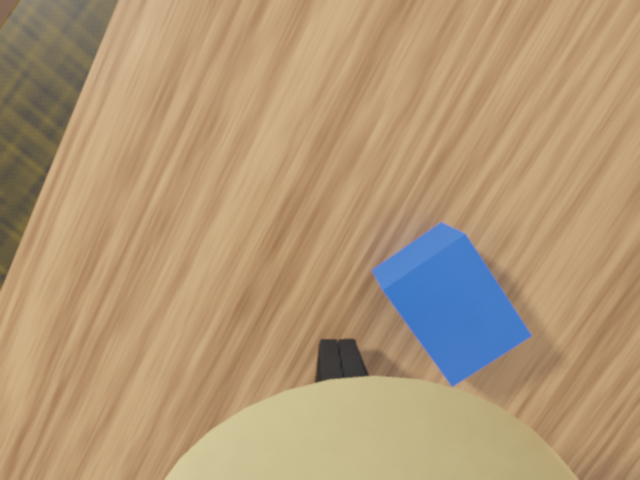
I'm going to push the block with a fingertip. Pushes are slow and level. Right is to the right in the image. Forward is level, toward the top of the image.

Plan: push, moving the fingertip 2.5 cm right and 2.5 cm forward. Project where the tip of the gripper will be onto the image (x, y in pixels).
(411, 299)

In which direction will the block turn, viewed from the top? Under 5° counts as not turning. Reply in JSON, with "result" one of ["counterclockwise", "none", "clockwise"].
{"result": "clockwise"}
